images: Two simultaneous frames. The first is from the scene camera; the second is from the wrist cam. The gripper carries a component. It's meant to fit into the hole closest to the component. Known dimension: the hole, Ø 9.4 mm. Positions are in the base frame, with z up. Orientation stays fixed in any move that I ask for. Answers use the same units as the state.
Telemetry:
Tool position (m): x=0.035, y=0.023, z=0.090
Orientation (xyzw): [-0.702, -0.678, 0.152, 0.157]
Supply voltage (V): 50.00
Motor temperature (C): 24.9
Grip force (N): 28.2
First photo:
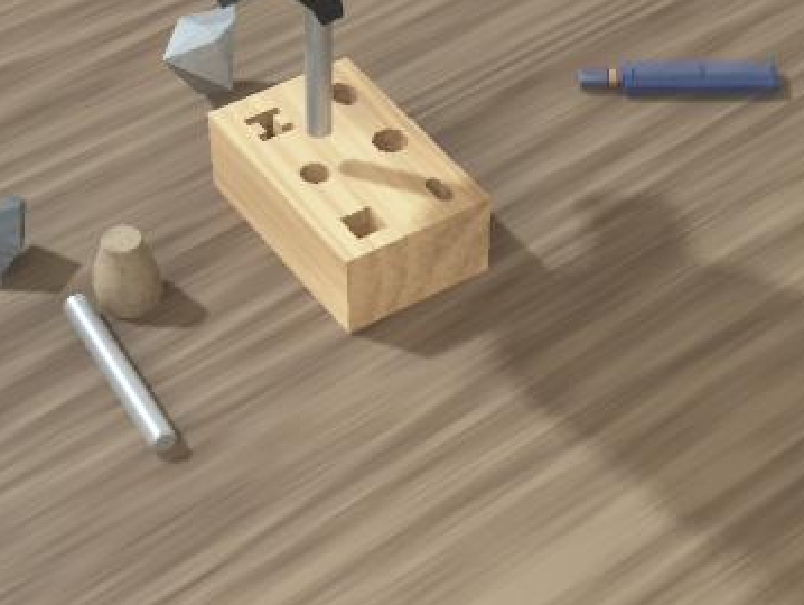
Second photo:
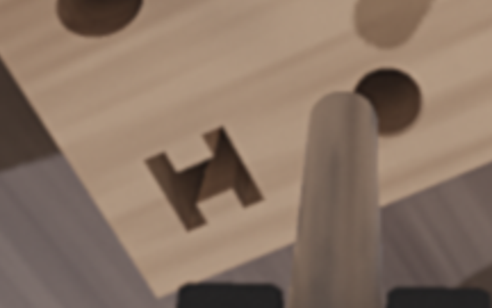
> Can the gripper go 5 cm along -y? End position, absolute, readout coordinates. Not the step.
x=0.035, y=-0.027, z=0.090
